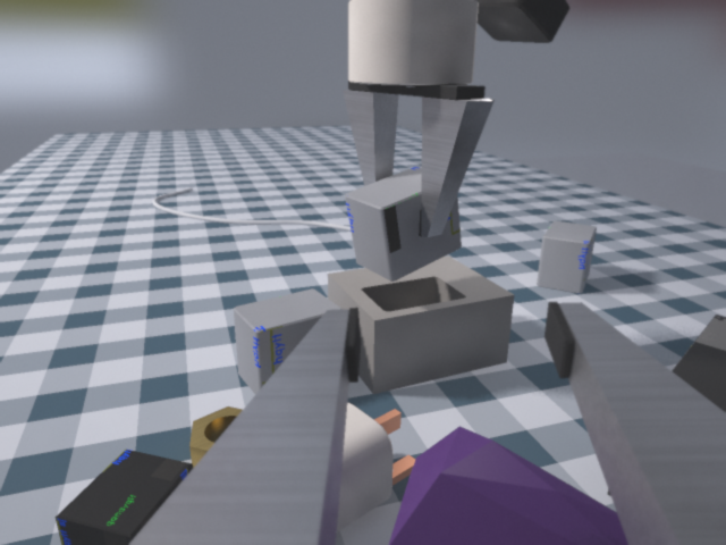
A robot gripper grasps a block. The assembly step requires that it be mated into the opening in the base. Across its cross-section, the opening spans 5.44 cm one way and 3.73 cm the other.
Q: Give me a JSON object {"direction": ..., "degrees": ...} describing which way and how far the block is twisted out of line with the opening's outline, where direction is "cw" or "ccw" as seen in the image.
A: {"direction": "ccw", "degrees": 12}
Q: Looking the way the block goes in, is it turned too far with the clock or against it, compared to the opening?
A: Against it
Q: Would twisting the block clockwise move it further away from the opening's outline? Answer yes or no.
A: No
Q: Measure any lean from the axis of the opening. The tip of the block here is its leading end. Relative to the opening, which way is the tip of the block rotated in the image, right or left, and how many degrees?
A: Right, 8 degrees
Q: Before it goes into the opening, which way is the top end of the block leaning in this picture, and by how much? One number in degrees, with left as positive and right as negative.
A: 8°
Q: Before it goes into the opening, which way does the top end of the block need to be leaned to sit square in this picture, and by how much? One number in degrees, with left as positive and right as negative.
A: -8°
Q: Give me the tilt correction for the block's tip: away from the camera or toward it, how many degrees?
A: Toward the camera, 8°
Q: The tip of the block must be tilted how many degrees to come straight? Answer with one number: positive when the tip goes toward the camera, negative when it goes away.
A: +8°
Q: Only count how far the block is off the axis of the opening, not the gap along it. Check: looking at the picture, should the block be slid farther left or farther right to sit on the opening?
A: Farther right
